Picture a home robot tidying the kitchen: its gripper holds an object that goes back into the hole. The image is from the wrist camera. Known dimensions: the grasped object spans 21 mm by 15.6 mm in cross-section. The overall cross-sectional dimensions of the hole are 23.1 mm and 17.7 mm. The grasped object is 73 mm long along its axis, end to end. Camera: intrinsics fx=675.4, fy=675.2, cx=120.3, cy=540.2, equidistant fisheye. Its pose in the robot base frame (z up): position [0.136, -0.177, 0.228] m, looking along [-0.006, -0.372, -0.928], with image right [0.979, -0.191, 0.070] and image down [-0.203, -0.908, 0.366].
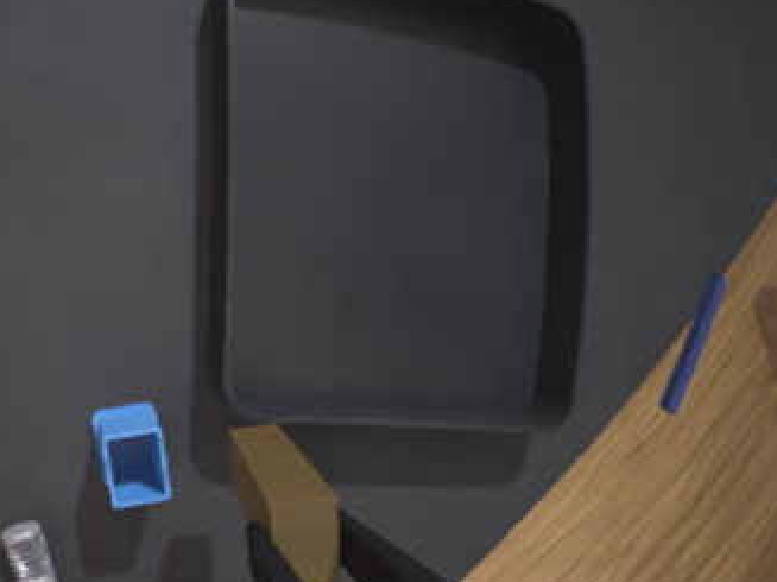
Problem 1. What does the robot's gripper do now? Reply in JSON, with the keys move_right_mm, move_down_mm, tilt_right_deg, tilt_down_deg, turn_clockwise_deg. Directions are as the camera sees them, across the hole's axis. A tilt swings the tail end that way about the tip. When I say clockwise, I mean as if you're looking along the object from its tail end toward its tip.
{"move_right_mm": -37.5, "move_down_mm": 6.6, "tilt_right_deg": 6, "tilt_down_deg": -1, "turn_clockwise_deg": 0}
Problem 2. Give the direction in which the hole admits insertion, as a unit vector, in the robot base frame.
[0.00, 0.00, -1.00]
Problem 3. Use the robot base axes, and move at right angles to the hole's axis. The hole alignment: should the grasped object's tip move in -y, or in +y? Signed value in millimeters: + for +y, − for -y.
0.7
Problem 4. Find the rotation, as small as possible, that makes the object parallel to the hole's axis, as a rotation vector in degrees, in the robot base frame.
[0, 6, 0]
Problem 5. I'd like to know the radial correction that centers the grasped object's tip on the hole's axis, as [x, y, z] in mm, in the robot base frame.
[-38.1, 0.7, 0.0]
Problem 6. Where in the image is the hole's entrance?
[136, 469]
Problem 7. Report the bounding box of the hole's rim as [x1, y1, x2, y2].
[105, 431, 167, 505]
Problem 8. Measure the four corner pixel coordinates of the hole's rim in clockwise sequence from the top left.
[105, 440], [157, 431], [167, 496], [116, 505]
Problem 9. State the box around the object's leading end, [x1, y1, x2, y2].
[228, 423, 280, 491]
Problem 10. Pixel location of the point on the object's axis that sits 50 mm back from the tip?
[285, 510]
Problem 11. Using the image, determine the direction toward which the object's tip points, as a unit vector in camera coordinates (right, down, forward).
[0.03, -0.38, 0.92]
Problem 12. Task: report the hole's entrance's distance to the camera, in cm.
22.7 cm
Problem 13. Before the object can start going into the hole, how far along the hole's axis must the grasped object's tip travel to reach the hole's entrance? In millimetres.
Unclear from this far: roughly 3 to 26 mm. A closer look would settle it.
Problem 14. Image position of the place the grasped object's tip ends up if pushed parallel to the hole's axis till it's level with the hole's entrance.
[246, 449]
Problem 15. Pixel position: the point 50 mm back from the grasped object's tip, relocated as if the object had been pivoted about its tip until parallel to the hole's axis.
[304, 507]
